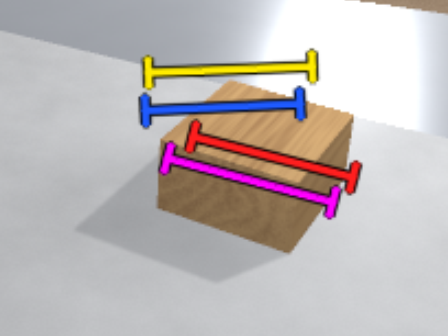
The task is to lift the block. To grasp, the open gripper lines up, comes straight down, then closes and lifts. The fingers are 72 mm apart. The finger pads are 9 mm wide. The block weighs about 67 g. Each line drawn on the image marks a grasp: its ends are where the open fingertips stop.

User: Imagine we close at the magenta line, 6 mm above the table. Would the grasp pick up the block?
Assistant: Yes.
